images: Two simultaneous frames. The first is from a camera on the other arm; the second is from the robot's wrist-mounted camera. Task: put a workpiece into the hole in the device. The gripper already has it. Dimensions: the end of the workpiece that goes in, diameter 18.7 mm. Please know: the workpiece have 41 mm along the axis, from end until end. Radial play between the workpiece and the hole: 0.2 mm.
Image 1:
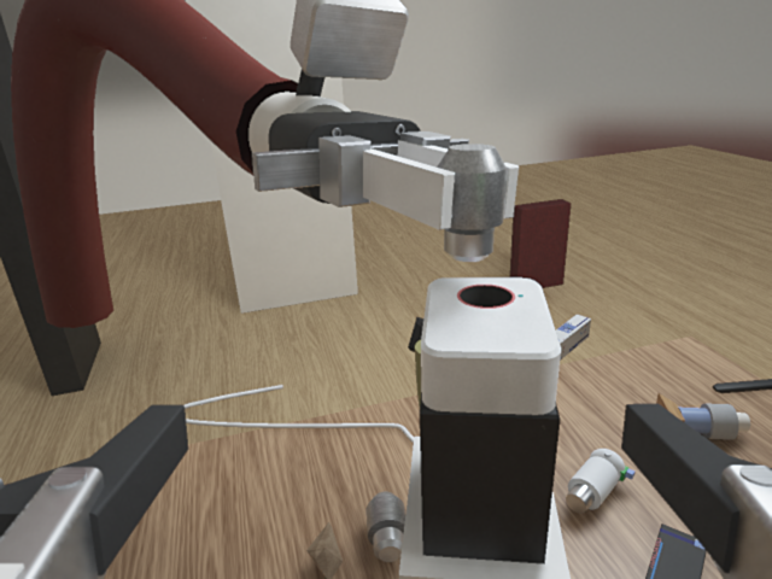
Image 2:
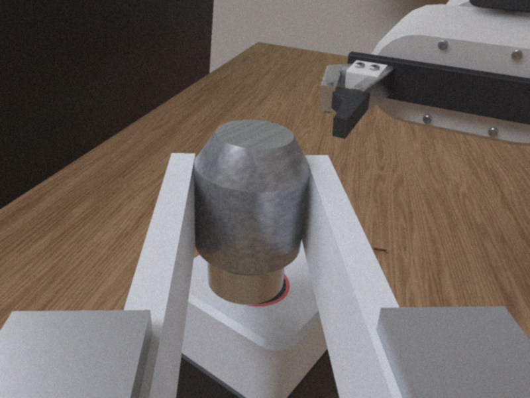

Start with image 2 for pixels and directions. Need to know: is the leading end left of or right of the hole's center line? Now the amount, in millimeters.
2.1 mm left
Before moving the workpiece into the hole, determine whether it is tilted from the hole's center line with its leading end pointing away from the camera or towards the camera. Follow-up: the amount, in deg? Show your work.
Leading end at (244, 287)
30 mm back along its center line: (251, 180)
If it were straight, that would be at (257, 179)
The difference has a component of 1.7 px towards the camera
At about 1.98 px/mm, that's 1.7 / 1.98 = 0.9 mm
Its top leans asin(0.9 / 30) = 2° that way, so its leading end points away from the camera
Final answer: 2° away
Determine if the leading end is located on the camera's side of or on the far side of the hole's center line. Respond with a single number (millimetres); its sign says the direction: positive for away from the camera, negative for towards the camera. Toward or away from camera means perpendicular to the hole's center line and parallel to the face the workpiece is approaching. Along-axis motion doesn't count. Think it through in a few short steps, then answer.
Image 2: leading end at (244, 287), hole at (253, 281)
Image 1: leading end at (468, 256), hole at (486, 295)
Let g be the gap along the axis, d the offset away from image 2's camera, and s the offset to the right in image 2
s ≈ -2.1 mm
In image 2 it looks -1.6 mm out along the axis: 0.79 g + 0.61 d + 0.01 s = -1.6
In image 1 it looks 14.9 mm out along the axis: 0.9 g - 0.35 d - 0.25 s = 14.9
Solving: g = 10.0 mm, d = -15.5 mm
Final answer: -15.5
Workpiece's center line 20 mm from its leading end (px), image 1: (470, 204)
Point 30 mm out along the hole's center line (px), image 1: (488, 217)
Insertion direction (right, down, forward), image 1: [0.05, 0.91, 0.42]
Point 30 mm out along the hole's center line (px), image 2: (265, 189)
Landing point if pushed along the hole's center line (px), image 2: (241, 317)
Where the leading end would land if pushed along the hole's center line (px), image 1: (467, 280)
